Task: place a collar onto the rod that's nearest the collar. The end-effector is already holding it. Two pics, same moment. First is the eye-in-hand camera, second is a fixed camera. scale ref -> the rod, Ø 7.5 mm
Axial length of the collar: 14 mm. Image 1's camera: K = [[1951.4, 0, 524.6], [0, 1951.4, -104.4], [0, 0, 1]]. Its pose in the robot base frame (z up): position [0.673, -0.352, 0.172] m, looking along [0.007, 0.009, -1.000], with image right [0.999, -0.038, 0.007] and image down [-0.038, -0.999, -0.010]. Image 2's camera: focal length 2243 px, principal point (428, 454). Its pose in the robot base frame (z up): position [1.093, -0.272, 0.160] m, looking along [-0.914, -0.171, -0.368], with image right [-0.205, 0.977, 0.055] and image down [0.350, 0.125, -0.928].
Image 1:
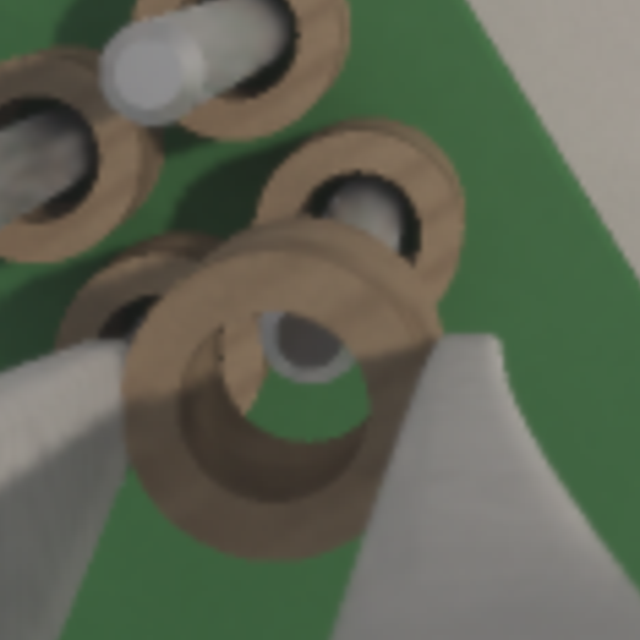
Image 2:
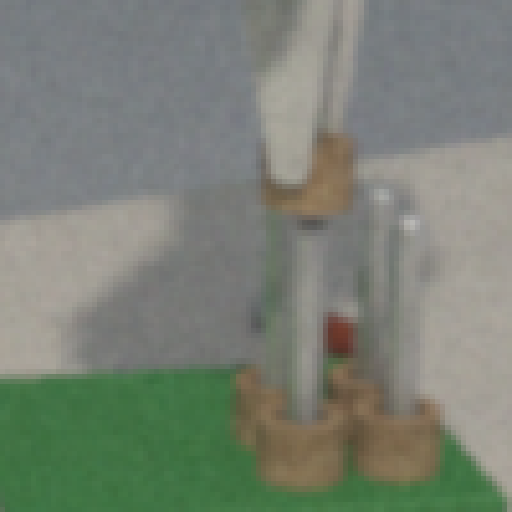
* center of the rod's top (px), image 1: (309, 335)
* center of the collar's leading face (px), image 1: (306, 355)
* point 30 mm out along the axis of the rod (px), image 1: (253, 452)
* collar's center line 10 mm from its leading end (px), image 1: (282, 391)
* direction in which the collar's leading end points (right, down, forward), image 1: [0.04, 0.00, 1.00]
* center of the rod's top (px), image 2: (309, 219)
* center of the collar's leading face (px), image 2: (306, 204)
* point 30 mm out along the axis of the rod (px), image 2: (314, 75)
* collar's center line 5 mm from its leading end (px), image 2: (307, 181)
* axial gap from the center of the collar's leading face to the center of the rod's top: 0.003 m
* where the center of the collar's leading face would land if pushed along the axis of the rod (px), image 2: (306, 219)
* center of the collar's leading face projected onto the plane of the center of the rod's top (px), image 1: (310, 345)
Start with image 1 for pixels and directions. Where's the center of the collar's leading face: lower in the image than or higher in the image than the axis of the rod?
lower
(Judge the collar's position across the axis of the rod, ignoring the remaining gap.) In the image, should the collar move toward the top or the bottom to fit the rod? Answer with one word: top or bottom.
top
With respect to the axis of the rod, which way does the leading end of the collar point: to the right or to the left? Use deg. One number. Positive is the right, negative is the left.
3
